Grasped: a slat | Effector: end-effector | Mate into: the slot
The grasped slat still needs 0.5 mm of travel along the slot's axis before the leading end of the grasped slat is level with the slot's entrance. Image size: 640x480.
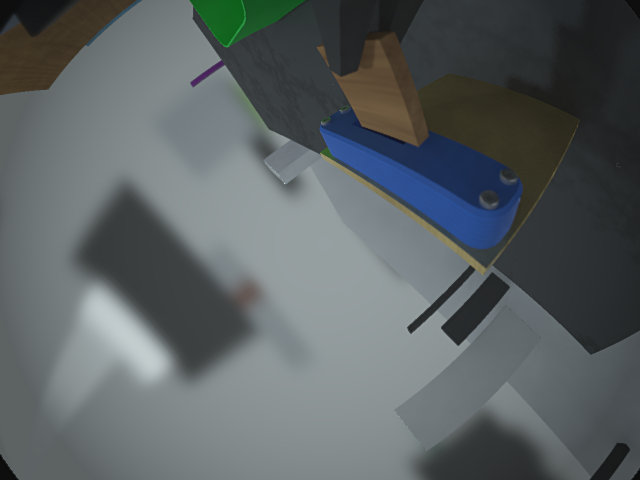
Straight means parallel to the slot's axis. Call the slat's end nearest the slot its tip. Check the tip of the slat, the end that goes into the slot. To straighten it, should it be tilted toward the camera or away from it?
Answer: Toward the camera

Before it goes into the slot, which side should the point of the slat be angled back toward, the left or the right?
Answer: It should be angled back toward the left.

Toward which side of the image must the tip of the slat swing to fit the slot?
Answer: Left

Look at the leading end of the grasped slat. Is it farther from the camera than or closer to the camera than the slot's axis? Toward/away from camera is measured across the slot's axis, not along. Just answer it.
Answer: Closer

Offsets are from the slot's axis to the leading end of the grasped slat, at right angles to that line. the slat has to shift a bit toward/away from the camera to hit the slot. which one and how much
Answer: away, 4 mm
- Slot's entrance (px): (381, 128)
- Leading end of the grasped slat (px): (392, 130)
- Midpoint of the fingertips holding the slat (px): (362, 64)
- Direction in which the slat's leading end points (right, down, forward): [0.47, 0.44, 0.76]
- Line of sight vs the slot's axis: 60.2 degrees
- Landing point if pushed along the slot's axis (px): (393, 131)
